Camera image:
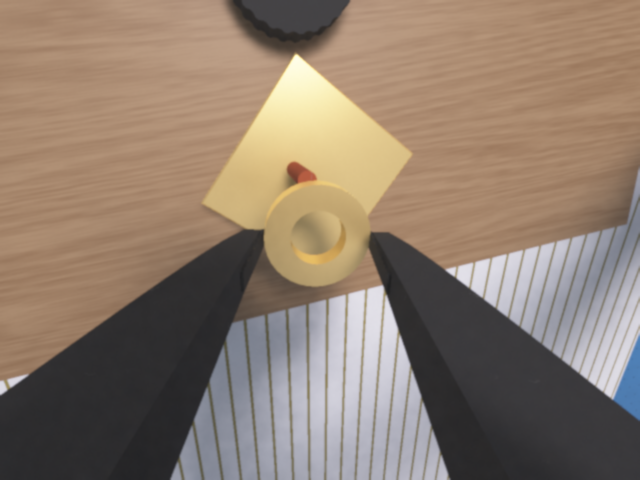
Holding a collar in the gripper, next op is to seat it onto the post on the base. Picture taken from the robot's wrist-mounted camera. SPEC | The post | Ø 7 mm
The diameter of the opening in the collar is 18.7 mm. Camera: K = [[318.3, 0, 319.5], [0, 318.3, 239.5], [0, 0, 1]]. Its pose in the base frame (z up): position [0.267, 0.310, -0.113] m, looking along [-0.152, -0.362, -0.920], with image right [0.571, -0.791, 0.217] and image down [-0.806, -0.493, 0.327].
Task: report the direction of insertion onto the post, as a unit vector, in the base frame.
[0.00, 0.00, -1.00]

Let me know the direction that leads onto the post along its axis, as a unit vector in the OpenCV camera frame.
[-0.22, -0.33, 0.92]

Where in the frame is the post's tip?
(307, 180)

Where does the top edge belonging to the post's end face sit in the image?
(307, 170)

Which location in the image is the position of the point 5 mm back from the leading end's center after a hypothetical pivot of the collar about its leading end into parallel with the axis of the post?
(318, 235)

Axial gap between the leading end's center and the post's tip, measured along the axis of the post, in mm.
Unclear when looking along the axis: about 0 to 8 mm. A side view would settle it.

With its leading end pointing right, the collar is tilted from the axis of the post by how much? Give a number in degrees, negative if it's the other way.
4

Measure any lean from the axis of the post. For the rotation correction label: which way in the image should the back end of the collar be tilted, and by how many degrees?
Right, 4°

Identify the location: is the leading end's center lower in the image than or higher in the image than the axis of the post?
lower

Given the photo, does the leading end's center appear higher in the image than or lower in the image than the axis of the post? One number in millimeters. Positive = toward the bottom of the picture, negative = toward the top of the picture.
17

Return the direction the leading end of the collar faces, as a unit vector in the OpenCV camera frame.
[-0.14, -0.33, 0.93]

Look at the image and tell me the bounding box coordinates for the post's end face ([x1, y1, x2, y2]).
[297, 170, 317, 190]

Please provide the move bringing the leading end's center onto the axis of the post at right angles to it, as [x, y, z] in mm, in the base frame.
[12.8, 11.0, 0.0]

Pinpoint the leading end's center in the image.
(315, 230)

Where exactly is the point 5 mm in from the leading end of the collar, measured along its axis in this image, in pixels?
(317, 235)

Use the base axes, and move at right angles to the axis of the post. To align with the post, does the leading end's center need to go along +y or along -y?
+y

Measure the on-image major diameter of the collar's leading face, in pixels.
100 px

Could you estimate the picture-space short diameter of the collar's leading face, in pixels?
94 px

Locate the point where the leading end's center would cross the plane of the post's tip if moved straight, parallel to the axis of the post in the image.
(312, 225)
